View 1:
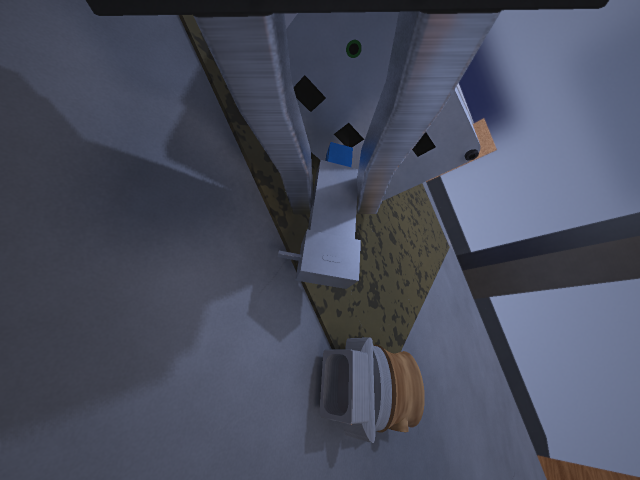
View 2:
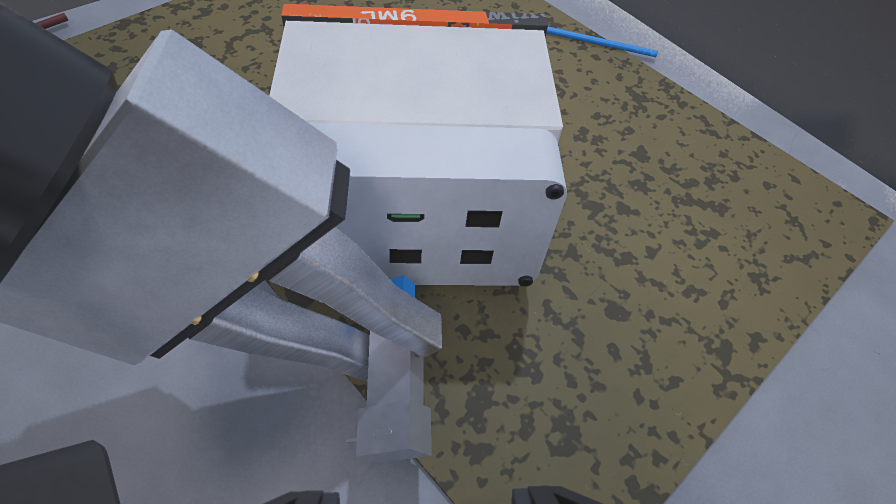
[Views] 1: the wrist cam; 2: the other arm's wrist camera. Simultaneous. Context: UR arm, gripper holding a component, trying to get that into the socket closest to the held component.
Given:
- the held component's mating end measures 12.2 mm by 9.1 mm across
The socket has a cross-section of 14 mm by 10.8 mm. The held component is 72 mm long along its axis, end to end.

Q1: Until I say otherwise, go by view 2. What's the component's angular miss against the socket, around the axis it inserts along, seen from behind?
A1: 33 degrees counterclockwise
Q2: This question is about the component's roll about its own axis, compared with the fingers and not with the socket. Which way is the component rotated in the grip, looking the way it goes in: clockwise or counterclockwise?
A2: clockwise
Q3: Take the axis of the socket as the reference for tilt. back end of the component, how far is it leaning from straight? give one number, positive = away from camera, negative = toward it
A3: +4°
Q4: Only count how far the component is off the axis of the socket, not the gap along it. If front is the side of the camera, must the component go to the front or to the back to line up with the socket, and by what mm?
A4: To the front, 4.0 mm.
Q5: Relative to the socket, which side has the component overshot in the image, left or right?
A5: Left
